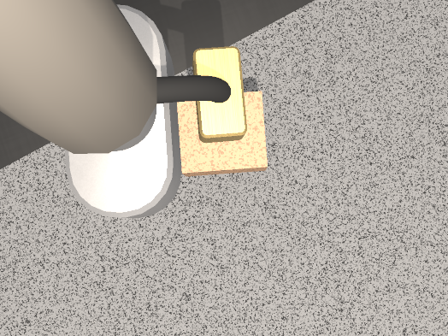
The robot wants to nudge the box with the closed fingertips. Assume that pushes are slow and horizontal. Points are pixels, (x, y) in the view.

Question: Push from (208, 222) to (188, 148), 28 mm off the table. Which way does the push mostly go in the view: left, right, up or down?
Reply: up

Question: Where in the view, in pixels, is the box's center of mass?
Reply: (222, 135)

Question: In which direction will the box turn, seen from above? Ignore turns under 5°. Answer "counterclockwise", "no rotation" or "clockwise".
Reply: clockwise
